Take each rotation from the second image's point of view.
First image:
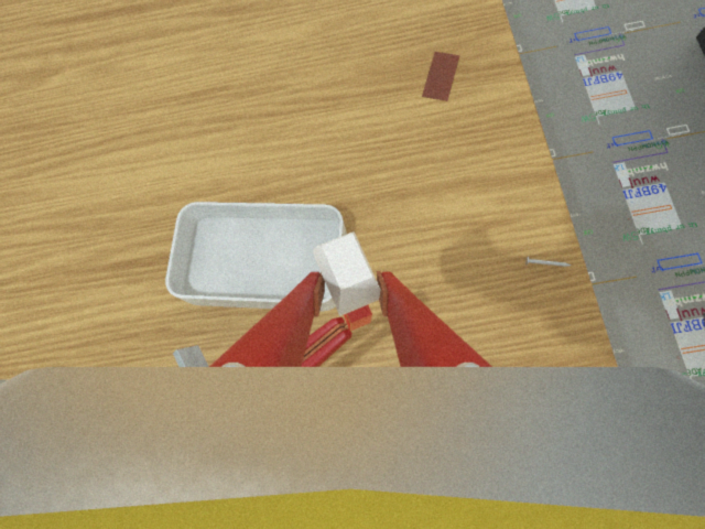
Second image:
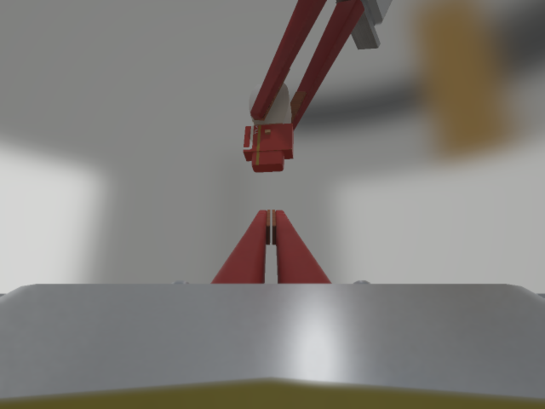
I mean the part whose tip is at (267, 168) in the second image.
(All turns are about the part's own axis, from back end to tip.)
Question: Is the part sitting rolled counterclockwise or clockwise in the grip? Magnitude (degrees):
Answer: clockwise, 23.0°

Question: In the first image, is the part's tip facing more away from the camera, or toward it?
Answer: away

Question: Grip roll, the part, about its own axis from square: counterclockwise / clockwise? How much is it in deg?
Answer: clockwise, 23.0°

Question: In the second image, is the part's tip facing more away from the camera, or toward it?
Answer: toward
